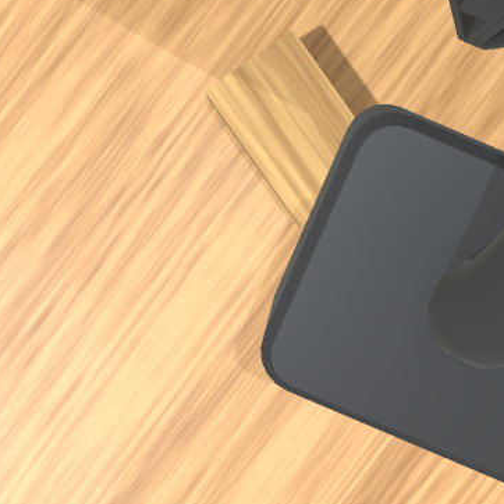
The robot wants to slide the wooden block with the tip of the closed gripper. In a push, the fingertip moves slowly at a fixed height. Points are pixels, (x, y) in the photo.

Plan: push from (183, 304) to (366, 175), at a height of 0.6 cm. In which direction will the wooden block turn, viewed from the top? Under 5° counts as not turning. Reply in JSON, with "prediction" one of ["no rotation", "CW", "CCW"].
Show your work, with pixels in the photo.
In the photo, it goes mostly right.
The center of mass is at (295, 131).
The push's line passes below the center of mass.
Pushing right, below the center of mass, turns it counterclockwise.
Answer: {"prediction": "CCW"}
